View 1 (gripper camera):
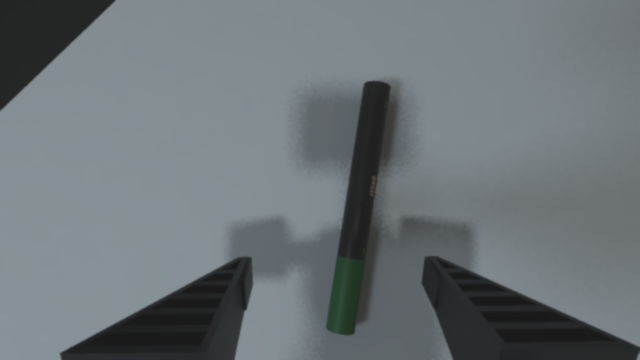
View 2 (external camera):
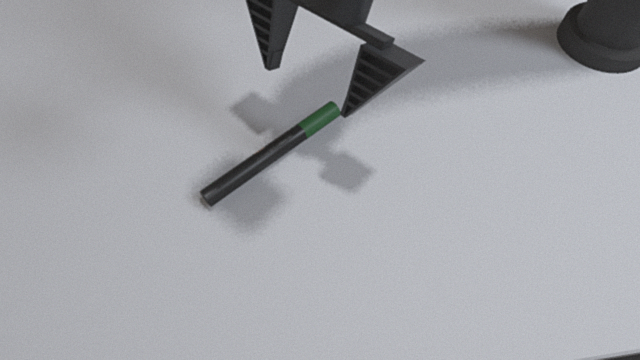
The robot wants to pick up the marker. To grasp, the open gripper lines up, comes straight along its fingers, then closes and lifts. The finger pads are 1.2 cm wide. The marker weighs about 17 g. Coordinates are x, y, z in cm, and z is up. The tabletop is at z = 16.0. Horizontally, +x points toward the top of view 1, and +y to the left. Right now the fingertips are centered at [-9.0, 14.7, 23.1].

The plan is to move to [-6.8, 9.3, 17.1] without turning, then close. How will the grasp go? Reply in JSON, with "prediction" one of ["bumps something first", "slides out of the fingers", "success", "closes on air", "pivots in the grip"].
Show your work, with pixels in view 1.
Open fingertips: [366, 211] and [483, 211]
Their height above the table: 1.1 cm
Way in: a finger hits the marker at [358, 227].
Answer: {"prediction": "bumps something first"}

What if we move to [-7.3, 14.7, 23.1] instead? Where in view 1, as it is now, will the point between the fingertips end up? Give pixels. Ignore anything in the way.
[337, 223]

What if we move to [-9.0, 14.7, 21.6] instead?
[335, 264]

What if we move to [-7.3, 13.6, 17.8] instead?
[350, 221]

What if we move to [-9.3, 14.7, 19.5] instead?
[332, 263]

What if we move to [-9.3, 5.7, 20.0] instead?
[521, 264]

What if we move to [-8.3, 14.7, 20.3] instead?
[333, 244]

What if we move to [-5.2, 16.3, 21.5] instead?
[298, 175]

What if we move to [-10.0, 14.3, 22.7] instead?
[347, 292]
